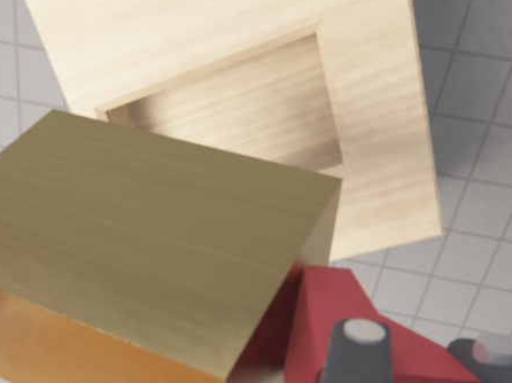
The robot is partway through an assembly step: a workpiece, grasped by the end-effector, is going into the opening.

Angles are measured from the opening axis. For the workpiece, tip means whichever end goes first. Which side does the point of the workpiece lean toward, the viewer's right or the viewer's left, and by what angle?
The viewer's right, 17°
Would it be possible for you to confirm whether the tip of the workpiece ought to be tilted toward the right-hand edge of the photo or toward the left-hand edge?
It ought to be tilted toward the left-hand edge.
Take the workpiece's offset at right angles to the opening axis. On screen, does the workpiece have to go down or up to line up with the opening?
Up
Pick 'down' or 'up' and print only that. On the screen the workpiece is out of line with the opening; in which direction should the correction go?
up
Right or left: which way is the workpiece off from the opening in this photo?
It's off to the right.
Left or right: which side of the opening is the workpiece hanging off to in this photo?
right
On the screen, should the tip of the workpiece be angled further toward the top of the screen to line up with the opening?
No
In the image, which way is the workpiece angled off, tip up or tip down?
Tip up
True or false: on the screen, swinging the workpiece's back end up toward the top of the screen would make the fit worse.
False
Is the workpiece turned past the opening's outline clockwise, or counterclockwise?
clockwise
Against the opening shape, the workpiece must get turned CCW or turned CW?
CCW
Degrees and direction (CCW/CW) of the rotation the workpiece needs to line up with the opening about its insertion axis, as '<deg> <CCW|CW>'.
23 CCW
